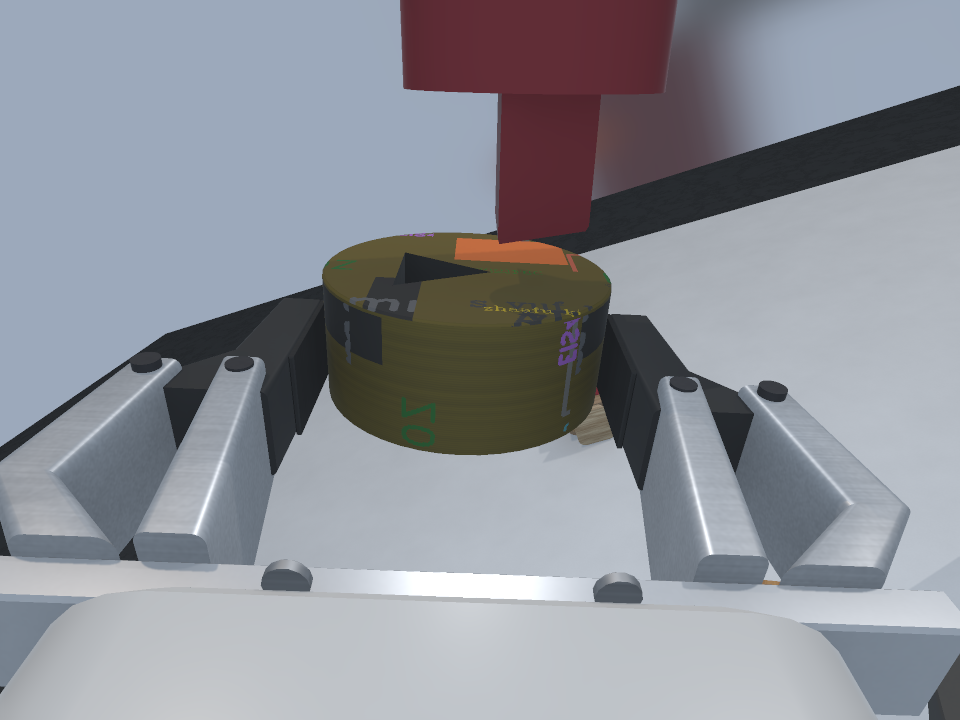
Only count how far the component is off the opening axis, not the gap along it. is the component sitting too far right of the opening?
yes
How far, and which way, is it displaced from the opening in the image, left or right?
19.6 mm right
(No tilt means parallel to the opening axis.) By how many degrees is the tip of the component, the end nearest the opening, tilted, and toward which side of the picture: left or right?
2° to the right
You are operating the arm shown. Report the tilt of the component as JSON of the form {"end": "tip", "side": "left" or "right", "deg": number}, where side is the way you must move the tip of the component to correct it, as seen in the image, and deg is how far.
{"end": "tip", "side": "left", "deg": 2}
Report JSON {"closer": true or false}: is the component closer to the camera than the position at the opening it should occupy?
{"closer": true}
